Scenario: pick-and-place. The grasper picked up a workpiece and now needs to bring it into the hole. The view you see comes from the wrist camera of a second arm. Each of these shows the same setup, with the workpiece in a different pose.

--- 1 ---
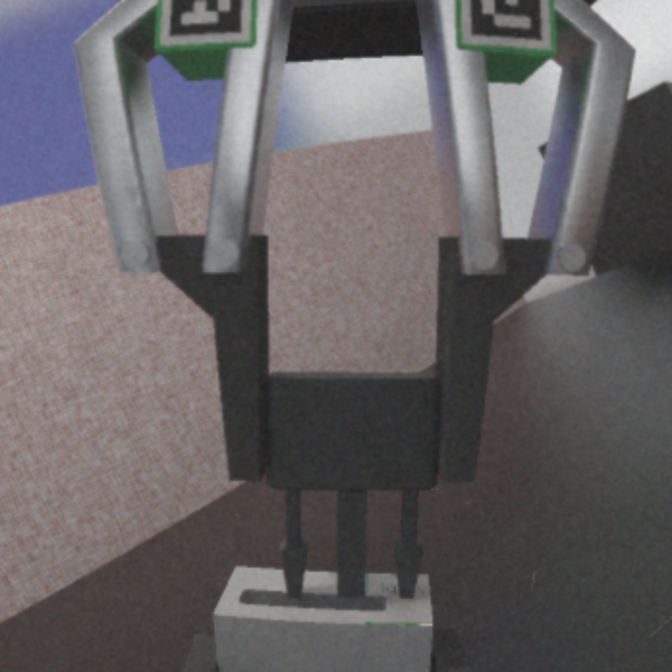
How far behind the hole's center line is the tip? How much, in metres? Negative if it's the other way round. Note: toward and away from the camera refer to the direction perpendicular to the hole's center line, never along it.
+0.0020
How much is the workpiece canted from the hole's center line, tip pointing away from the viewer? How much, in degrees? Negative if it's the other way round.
0
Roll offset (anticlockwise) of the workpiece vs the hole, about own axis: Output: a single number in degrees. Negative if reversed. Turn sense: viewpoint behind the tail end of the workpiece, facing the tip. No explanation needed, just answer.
+4
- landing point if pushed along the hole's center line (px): x=350, y=595
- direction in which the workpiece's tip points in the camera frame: [-0.01, 0.99, 0.11]
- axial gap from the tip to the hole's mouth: 0.0005 m

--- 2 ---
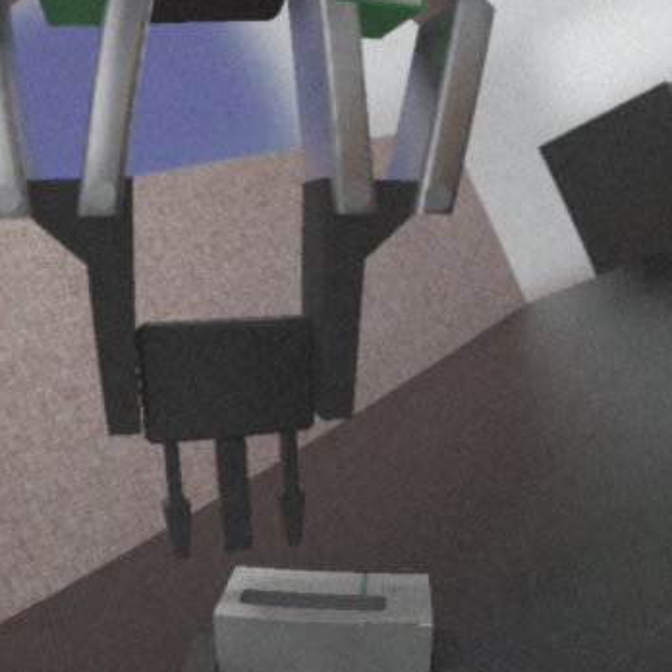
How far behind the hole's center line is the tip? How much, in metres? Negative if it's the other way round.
+0.0040
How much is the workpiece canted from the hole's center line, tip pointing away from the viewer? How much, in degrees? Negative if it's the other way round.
0
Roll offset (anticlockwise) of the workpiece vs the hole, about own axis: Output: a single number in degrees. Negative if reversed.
+22
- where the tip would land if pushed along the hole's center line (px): x=240, y=592
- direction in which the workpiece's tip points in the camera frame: [0.01, 0.99, 0.12]
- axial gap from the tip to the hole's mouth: 0.0102 m

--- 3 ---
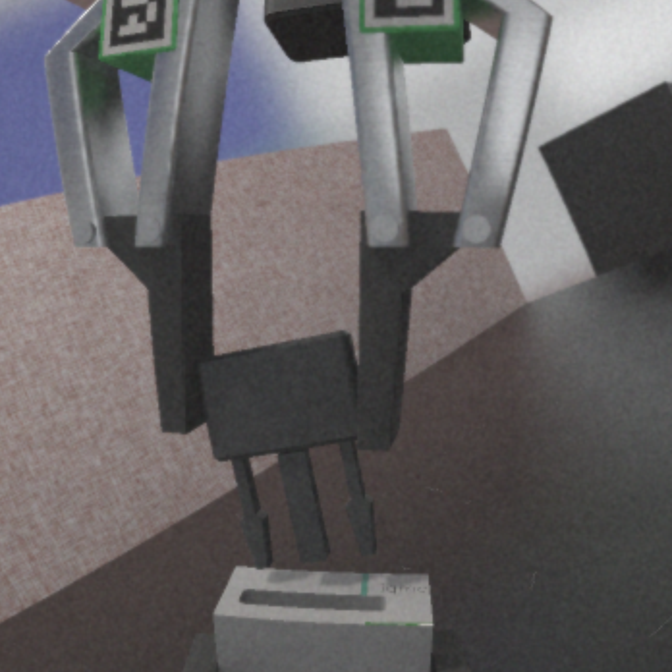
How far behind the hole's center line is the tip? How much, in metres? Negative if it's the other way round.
+0.0075
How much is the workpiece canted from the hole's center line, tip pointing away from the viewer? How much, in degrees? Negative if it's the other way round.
-9
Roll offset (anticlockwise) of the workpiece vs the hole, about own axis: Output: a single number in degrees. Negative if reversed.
-2
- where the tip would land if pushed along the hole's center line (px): x=316, y=582
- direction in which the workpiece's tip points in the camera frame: [0.19, 0.98, -0.03]
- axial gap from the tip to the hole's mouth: 0.0054 m
